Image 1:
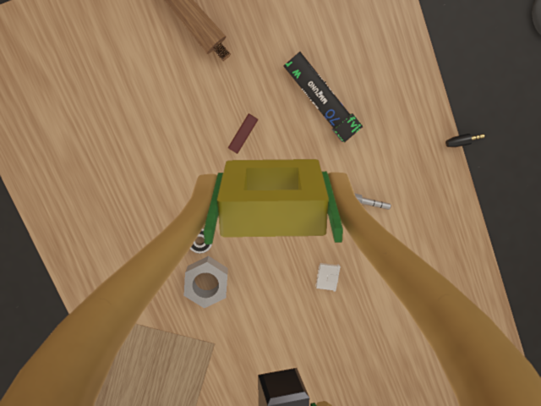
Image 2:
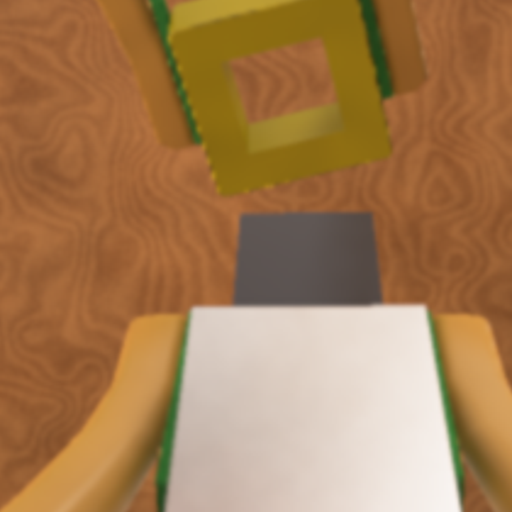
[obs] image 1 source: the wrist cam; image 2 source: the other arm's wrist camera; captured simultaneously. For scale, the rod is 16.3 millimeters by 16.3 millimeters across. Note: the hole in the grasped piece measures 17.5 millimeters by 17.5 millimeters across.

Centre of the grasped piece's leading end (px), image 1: (273, 211)
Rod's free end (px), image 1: (283, 382)
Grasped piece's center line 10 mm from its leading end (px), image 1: (272, 184)
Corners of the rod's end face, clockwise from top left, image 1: (262, 373), (294, 367), (304, 392), (270, 398)
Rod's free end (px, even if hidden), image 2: (306, 265)
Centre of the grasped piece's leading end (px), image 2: (284, 97)
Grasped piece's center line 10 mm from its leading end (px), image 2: (282, 73)
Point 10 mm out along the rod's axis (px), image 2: (305, 231)
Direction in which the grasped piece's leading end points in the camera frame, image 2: [0.05, 0.59, -0.81]
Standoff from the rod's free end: 70.7 mm
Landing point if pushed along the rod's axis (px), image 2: (280, 290)
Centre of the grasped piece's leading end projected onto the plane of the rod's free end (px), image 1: (272, 377)

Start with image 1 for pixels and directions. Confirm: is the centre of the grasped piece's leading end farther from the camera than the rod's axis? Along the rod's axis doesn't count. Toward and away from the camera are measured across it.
Yes

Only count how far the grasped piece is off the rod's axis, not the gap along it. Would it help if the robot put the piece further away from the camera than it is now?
No

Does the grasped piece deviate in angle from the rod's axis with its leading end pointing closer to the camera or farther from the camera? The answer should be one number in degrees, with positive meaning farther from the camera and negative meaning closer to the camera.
4

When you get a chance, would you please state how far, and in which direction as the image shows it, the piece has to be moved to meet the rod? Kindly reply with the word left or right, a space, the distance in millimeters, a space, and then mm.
right 4.1 mm

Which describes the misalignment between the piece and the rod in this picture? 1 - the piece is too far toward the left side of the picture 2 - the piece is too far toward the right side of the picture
1

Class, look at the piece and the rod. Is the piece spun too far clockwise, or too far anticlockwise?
clockwise

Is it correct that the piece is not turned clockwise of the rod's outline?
No

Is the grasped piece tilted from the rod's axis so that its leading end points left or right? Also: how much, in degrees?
1 degree right

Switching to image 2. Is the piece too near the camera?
No

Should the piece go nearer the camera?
Yes

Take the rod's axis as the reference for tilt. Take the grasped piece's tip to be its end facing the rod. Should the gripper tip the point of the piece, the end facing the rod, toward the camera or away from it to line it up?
Toward the camera

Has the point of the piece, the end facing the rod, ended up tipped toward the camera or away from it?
Away from it
